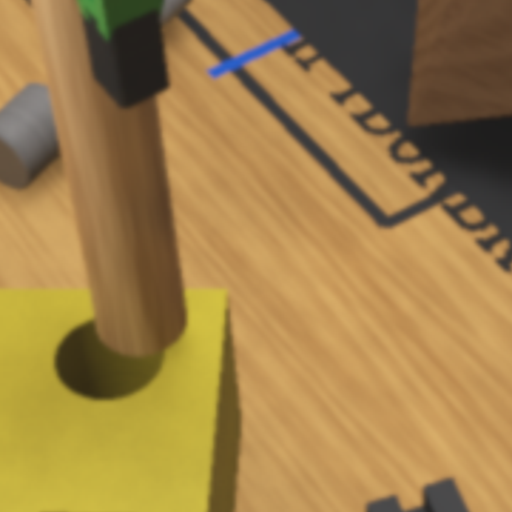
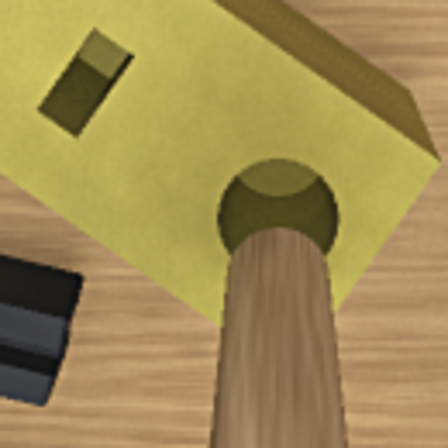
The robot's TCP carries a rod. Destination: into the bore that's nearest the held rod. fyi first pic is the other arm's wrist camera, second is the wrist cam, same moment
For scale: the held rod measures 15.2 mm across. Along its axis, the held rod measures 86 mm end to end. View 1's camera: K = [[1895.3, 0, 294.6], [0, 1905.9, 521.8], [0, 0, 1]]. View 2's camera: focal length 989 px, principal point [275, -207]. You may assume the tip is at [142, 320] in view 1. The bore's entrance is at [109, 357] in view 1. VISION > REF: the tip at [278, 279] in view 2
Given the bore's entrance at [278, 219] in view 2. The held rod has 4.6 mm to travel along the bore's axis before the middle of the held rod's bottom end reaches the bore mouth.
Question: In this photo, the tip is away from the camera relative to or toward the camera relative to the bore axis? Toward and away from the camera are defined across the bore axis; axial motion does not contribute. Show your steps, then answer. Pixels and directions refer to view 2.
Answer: View 2: tip at [278, 279], bore at [278, 219]
View 1: tip at [142, 320], bore at [109, 357]
Let g be the gap along the axis, d the offset away from view 2's camera, and s the offset to the right in view 2
s ≈ -0.1 mm
In view 2 it looks 8.2 mm out along the axis: 0.4 g + 0.92 d = 8.2
In view 1 it looks 4.8 mm out along the axis: 0.66 g + 0.27 d + 0.7 s = 4.8
Solving: g = 4.5 mm, d = 6.9 mm
Answer: away
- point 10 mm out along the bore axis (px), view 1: [101, 316]
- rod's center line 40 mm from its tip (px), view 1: [111, 138]
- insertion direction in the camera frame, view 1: [0.05, 0.58, 0.81]
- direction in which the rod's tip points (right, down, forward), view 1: [0.05, 0.58, 0.81]
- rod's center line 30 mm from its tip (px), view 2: [278, 406]
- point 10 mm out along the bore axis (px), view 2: [278, 249]
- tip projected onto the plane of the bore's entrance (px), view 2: [278, 264]
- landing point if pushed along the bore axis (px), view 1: [145, 339]
